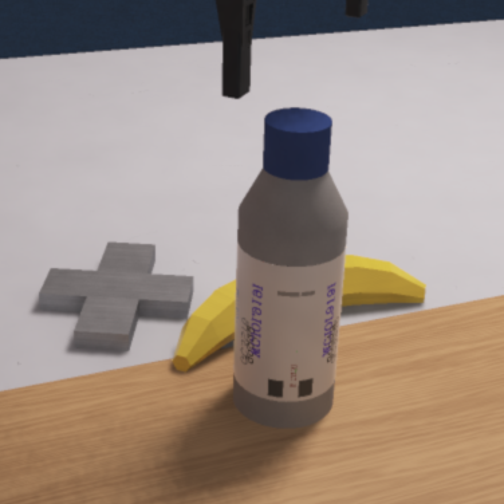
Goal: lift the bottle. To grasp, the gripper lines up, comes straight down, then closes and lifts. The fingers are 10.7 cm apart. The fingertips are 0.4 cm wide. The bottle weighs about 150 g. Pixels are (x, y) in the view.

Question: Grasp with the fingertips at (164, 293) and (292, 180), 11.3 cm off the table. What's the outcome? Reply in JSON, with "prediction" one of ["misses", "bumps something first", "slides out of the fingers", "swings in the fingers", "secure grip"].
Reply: {"prediction": "bumps something first"}
